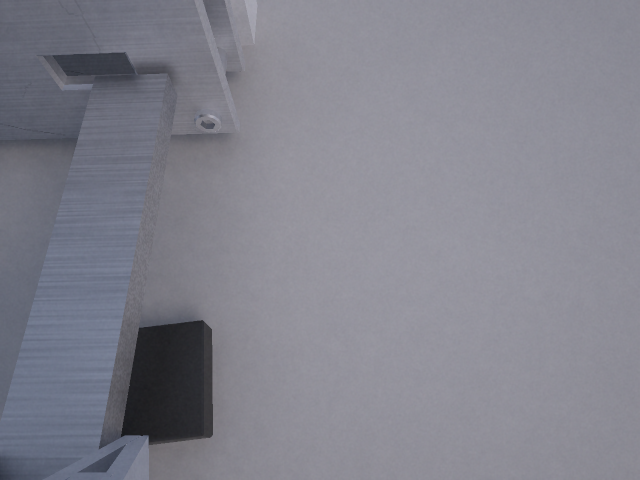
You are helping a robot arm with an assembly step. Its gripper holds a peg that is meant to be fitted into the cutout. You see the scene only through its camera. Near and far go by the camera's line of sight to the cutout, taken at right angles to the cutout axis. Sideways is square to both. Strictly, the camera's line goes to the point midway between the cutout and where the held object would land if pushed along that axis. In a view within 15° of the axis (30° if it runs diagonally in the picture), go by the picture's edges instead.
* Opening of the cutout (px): (92, 72)
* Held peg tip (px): (137, 86)
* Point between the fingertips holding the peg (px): (77, 471)
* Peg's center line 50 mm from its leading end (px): (80, 344)
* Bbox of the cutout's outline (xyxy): [41, 55, 139, 87]
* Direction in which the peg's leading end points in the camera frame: [-0.01, -0.90, 0.43]
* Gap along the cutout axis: 1.4 mm
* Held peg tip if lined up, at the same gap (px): (90, 77)
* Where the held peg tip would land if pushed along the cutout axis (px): (138, 80)
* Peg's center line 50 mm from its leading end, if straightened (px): (79, 344)
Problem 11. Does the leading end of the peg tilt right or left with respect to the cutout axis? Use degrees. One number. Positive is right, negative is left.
-0.2
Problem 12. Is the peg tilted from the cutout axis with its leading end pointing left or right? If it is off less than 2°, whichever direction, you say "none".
none
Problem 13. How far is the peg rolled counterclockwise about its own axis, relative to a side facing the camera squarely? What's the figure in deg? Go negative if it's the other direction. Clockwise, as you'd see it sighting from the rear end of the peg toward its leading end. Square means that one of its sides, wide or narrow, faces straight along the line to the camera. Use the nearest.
+30.0
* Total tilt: 0.2°
